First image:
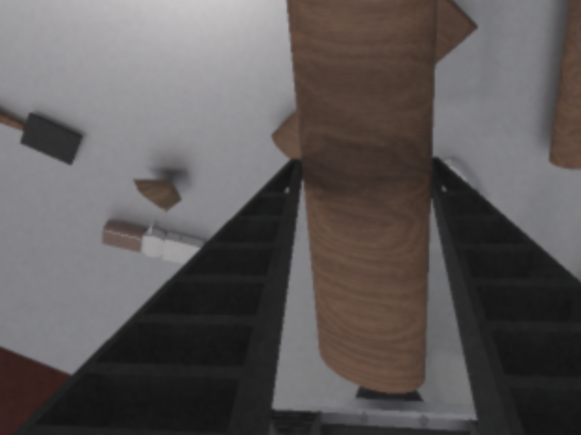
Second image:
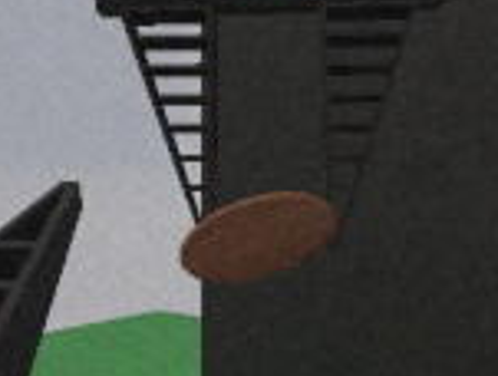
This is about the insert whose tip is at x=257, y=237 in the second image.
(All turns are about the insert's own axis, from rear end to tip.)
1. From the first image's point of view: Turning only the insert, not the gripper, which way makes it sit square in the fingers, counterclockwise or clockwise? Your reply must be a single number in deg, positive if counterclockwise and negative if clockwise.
16.6
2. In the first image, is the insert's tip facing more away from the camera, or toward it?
away
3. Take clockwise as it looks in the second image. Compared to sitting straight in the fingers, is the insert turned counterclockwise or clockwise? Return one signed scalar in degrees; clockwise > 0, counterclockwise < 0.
-16.6
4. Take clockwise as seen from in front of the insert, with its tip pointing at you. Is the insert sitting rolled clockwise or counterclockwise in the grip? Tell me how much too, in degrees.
16.6° counterclockwise
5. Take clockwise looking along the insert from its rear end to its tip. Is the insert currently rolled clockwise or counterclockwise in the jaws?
clockwise
